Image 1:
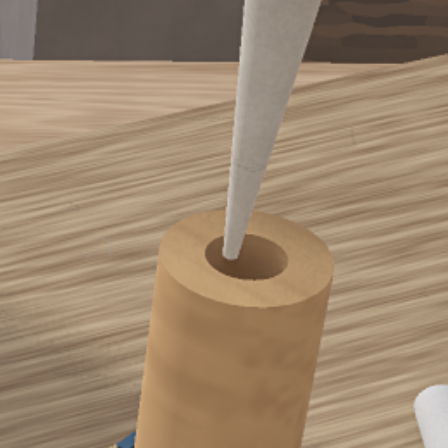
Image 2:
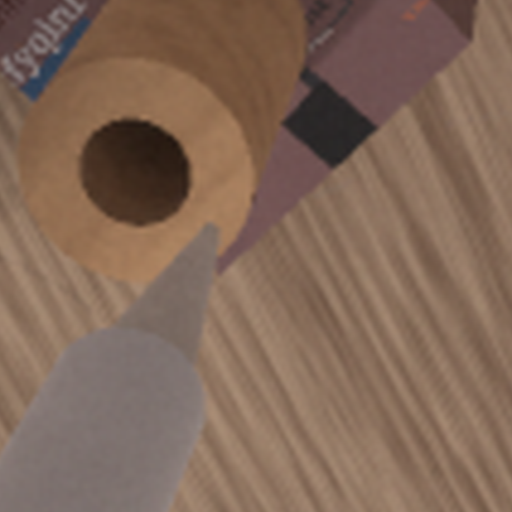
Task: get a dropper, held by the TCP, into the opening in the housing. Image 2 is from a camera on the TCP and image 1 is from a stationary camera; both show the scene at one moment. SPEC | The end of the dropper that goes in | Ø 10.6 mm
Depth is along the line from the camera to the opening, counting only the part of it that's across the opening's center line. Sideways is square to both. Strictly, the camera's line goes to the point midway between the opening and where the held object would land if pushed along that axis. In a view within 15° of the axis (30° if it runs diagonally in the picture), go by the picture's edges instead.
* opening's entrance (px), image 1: (246, 256)
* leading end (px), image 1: (230, 255)
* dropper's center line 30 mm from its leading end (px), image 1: (267, 72)
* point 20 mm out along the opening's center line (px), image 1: (264, 141)
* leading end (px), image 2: (210, 232)
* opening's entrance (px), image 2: (135, 173)
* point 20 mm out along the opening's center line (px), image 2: (99, 240)
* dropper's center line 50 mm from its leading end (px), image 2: (117, 420)
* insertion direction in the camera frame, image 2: [0.03, -0.48, 0.88]
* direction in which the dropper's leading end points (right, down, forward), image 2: [0.04, -0.44, 0.90]
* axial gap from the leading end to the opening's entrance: 6.2 mm
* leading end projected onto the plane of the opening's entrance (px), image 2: (219, 211)
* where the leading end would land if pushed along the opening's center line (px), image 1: (224, 290)
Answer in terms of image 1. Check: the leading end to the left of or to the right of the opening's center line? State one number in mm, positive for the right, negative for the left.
-2.4
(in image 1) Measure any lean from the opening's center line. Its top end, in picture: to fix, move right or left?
left
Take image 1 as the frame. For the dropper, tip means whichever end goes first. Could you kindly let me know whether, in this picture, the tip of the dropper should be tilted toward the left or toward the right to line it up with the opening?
The tip should be tilted toward the right.
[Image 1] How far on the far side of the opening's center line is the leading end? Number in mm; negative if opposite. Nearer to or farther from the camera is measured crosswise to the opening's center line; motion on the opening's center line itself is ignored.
-9.8
